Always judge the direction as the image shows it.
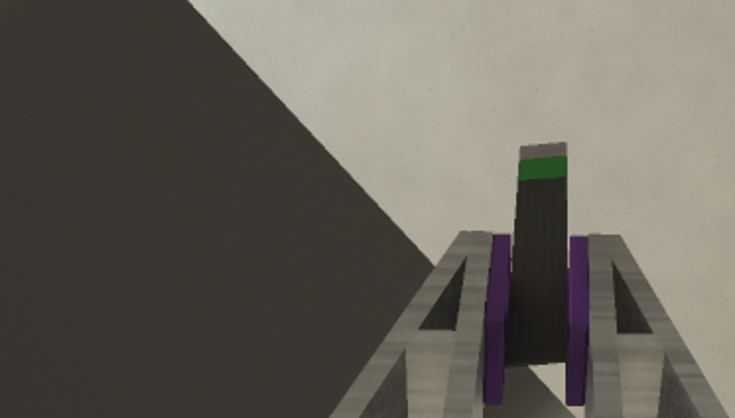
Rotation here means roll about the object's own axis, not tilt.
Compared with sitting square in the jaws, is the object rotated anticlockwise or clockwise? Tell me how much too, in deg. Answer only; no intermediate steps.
Anticlockwise, 9°
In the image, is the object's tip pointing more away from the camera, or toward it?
Away
